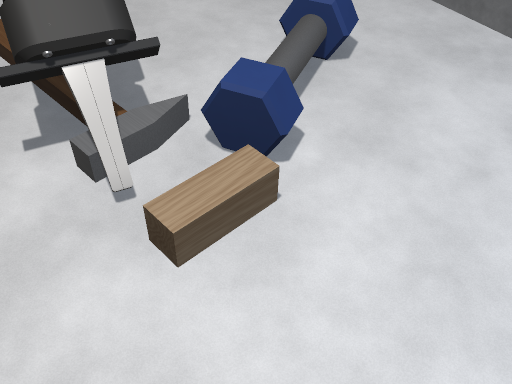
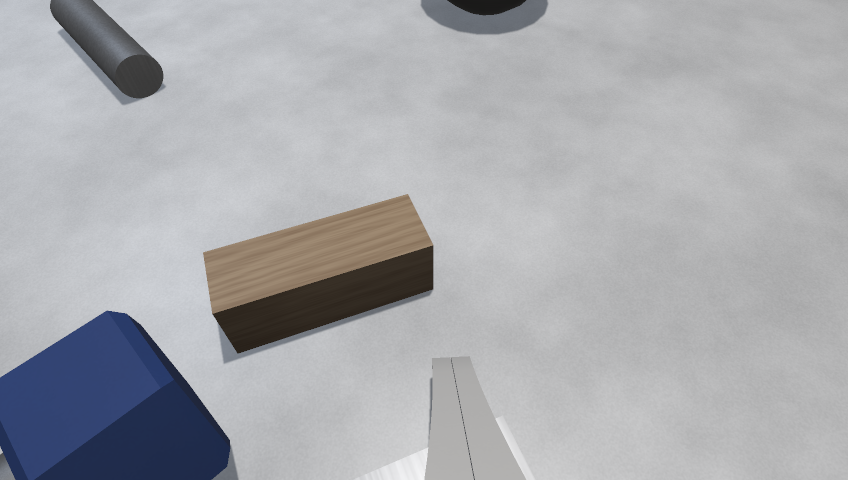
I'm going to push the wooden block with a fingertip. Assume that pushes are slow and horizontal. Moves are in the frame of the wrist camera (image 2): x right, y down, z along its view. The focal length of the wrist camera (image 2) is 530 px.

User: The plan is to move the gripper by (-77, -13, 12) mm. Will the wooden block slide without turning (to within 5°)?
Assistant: No.

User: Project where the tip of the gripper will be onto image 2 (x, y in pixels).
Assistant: (223, 316)

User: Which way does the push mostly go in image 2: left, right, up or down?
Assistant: left

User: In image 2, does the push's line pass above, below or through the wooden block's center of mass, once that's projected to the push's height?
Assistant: Below it

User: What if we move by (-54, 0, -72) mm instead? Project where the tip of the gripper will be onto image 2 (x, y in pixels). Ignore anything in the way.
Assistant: (171, 454)

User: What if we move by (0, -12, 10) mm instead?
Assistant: (449, 320)

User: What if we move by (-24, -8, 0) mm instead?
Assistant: (374, 336)
